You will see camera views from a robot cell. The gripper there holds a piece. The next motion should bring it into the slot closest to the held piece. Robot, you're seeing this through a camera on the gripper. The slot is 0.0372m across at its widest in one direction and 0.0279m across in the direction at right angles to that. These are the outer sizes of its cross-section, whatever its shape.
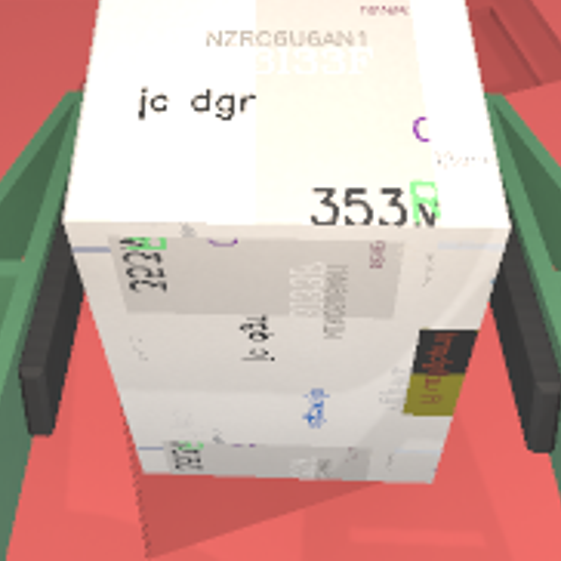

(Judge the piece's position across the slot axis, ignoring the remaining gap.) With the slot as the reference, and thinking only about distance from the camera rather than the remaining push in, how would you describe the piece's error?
Further from the camera than the target
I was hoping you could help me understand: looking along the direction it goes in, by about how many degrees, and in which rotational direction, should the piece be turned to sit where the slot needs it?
17.4° counterclockwise
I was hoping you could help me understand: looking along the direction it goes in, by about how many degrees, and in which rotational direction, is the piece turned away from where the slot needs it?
17.4° clockwise
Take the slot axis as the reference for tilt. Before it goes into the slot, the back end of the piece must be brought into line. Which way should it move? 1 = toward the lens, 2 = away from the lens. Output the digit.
2
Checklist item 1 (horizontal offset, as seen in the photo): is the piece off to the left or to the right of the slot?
Right
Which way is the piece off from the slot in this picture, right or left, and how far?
Right, 4 mm
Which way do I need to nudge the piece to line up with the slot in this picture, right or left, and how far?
Left, 4 mm
